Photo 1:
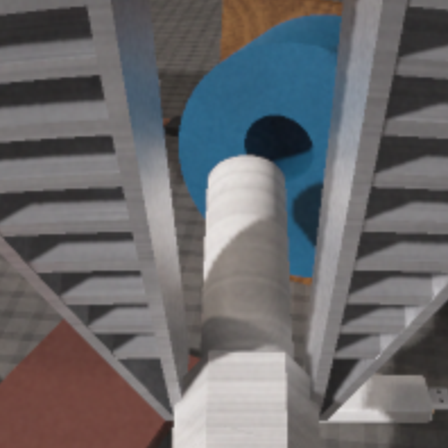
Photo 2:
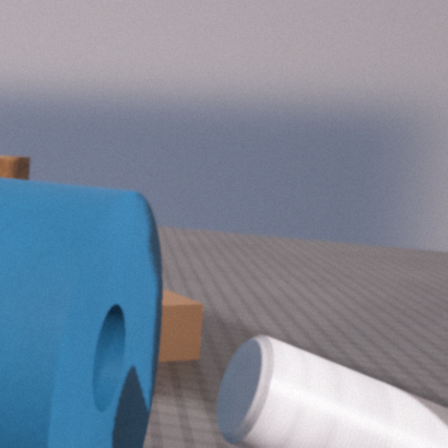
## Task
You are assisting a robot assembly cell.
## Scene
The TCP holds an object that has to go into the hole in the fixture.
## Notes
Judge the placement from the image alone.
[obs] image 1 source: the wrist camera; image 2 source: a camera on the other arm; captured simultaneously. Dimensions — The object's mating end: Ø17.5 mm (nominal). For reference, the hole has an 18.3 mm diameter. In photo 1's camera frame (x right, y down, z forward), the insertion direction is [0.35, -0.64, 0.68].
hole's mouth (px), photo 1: (278,148)
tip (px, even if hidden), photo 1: (246,180)
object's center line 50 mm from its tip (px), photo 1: (246,374)
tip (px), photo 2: (238,385)
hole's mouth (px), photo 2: (110,357)
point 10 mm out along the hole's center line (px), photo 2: (169,370)
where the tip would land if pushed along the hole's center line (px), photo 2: (108,356)
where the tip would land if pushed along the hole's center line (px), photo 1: (275,146)

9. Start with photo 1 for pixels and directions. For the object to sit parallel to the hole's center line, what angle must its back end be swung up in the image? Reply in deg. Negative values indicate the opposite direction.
18.7

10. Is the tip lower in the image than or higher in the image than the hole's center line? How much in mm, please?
higher, 0.5 mm

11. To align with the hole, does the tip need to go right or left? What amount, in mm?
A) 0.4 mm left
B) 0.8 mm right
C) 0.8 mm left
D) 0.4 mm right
B

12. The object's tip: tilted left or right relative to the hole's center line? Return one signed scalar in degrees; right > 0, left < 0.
-19.5

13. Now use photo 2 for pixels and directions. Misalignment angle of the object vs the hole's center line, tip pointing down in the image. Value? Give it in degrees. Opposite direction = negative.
-10.1

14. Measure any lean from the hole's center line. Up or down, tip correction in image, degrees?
Down 10.1°
